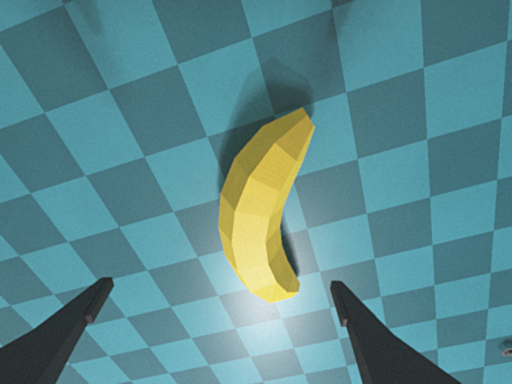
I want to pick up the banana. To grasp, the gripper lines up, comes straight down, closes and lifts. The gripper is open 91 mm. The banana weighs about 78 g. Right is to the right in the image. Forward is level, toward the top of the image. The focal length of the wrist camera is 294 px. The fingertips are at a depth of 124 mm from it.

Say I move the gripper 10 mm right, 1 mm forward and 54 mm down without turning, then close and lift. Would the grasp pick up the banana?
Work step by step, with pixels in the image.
Open fingertips: (170, 211) and (326, 214)
Their height above the table: 10 mm
Way in: clear.
The fingers overlap it by 20 mm from their tips.
Width at the pads: 35 mm
Once gripped, the pads press on it about 5° from head-on.
Weight: about 78 g
Center of mass: (261, 224), 9 mm horizontally from the middle of where it's gripped
The pads can hold that.
Answer: Yes.
